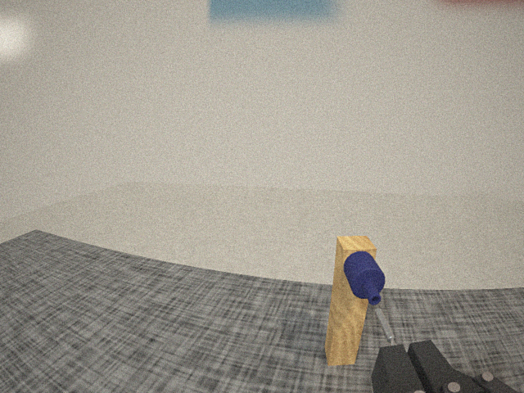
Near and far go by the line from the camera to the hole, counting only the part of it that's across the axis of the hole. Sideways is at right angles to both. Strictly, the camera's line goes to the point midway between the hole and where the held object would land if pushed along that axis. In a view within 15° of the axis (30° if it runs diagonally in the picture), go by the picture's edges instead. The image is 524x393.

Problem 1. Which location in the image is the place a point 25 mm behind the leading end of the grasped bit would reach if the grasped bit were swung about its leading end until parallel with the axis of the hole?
(392, 342)

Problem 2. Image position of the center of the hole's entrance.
(375, 300)

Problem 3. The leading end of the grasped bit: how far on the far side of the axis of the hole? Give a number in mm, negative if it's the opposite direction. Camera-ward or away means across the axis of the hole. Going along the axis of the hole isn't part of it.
2.0

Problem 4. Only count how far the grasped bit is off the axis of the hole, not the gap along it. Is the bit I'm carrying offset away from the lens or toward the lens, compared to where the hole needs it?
It's offset away from the lens.

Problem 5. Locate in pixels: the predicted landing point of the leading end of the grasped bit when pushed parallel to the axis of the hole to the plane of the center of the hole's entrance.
(374, 303)

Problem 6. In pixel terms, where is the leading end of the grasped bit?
(377, 310)

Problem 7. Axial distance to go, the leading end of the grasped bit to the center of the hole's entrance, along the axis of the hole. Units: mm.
6.3 mm

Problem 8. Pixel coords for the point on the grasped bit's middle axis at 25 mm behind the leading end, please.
(392, 342)

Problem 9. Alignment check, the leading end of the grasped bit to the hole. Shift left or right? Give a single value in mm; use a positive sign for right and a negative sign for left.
1.2

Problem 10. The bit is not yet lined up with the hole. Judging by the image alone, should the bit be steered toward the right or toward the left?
Toward the right

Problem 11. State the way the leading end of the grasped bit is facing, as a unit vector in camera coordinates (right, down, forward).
[0.07, -0.23, 0.97]
